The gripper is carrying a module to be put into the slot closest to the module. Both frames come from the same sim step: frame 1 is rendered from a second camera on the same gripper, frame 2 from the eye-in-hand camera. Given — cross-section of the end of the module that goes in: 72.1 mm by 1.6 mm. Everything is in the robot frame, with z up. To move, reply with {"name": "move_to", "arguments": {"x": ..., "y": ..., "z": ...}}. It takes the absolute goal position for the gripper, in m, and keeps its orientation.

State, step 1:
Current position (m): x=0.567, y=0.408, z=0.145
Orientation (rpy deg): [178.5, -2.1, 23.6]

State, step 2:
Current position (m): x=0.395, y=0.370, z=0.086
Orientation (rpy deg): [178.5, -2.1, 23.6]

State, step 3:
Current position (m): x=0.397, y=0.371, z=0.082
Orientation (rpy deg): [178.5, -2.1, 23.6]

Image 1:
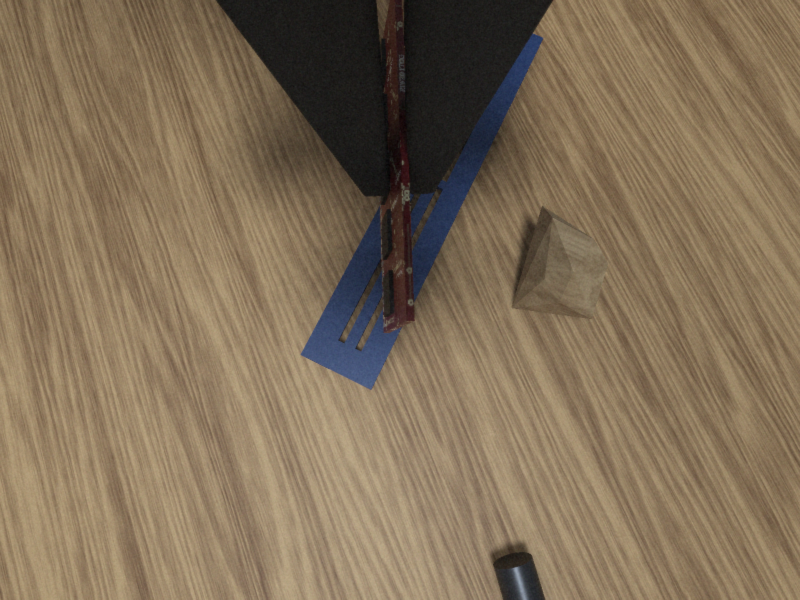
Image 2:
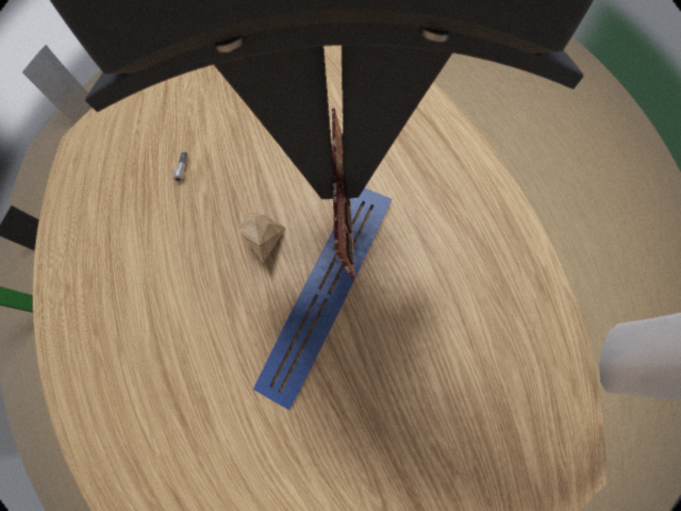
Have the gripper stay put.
{"name": "move_to", "arguments": {"x": 0.397, "y": 0.371, "z": 0.082}}

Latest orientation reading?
[178.5, -2.1, 23.6]
